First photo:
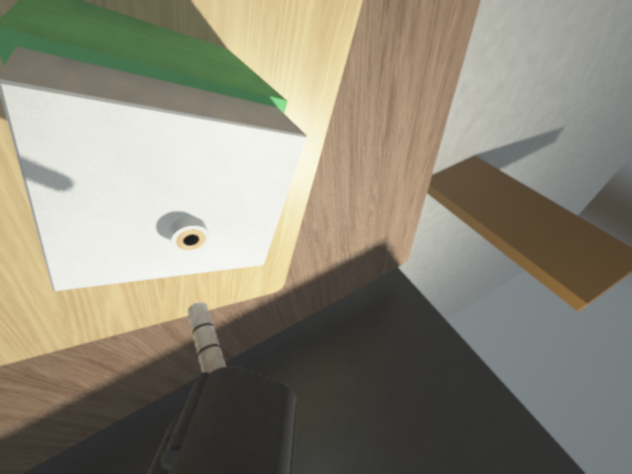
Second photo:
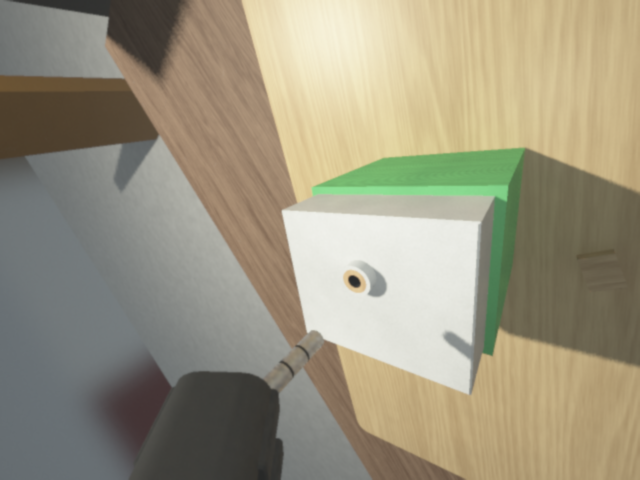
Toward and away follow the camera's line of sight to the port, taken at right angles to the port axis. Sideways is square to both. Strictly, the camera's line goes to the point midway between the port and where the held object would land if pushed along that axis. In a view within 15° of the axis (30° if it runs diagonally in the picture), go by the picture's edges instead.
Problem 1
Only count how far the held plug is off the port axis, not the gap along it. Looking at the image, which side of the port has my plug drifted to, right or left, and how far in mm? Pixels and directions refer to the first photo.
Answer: Left, 5 mm
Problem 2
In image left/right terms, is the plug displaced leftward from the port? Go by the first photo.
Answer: Yes
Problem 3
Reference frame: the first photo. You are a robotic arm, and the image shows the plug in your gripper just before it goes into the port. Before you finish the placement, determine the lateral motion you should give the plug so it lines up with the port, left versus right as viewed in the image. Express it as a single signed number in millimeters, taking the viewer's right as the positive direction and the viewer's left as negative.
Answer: +5 mm
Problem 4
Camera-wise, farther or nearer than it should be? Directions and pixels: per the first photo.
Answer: Nearer
